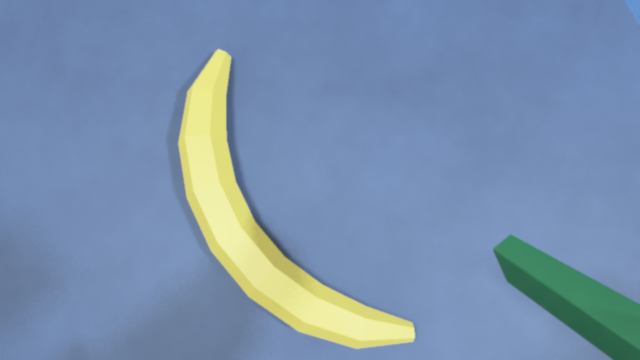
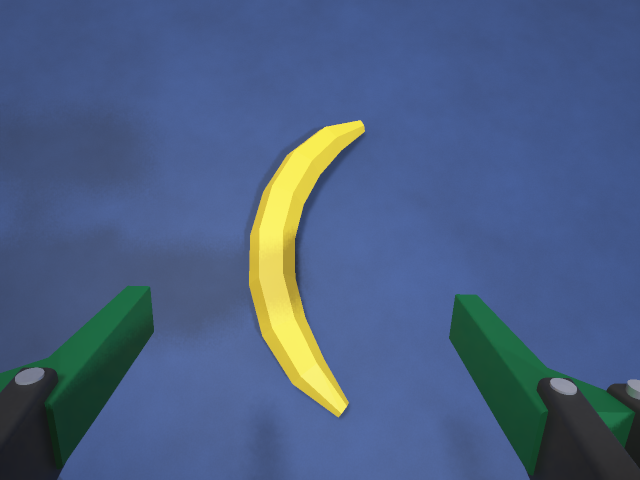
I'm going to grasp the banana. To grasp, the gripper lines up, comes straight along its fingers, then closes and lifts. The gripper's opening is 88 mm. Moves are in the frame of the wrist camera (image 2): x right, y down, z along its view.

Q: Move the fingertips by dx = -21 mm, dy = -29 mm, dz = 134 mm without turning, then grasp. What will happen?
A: It's held firmly, and lifts cleanly.

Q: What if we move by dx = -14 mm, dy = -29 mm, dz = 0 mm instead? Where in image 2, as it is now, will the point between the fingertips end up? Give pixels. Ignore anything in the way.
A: (254, 213)

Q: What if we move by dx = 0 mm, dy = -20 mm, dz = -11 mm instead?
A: (302, 247)

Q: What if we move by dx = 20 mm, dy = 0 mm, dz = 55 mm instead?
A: (355, 290)

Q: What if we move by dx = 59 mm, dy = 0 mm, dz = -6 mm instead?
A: (514, 316)
